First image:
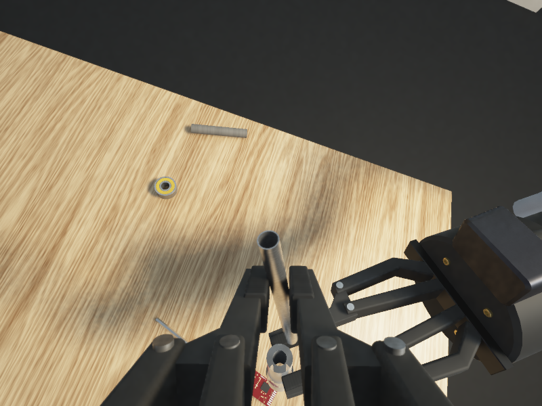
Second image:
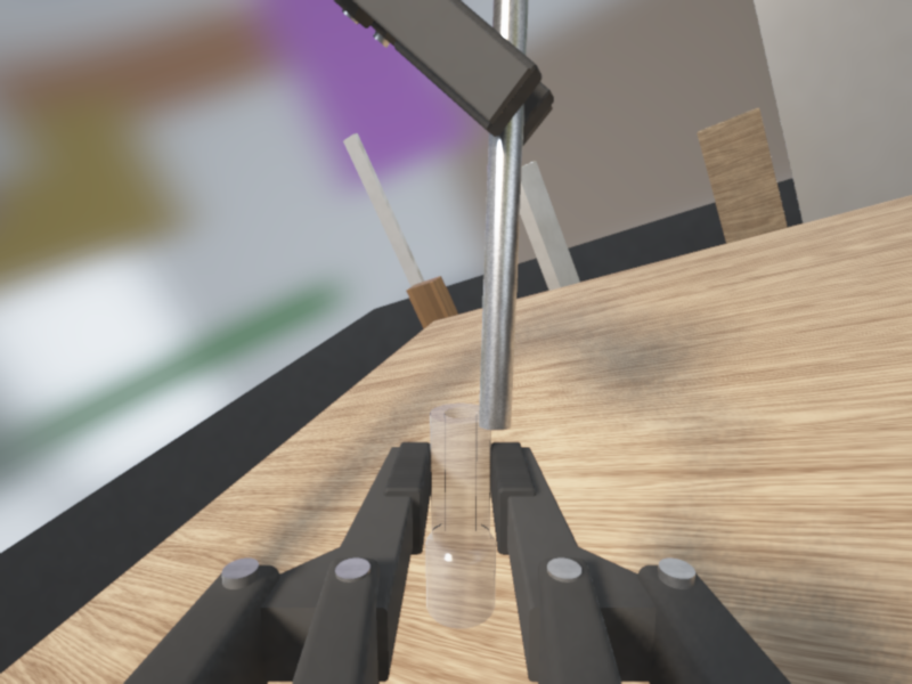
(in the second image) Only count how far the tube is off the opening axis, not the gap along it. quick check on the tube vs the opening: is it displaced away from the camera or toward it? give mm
toward the camera, 9.4 mm
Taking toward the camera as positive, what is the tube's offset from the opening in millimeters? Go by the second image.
9.4 mm
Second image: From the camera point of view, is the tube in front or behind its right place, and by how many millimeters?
In front, 9.4 mm
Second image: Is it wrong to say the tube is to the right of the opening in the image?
No
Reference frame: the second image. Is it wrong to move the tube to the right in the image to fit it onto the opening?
Yes
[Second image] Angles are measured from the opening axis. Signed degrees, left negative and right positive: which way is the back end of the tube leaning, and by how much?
+1.6°
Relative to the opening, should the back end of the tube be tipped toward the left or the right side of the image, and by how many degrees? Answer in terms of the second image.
Toward the left side, 1.6 degrees
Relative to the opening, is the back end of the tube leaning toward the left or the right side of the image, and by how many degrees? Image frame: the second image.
Toward the right side, 1.6 degrees
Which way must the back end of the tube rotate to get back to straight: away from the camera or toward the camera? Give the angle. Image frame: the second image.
Toward the camera, 5.5°
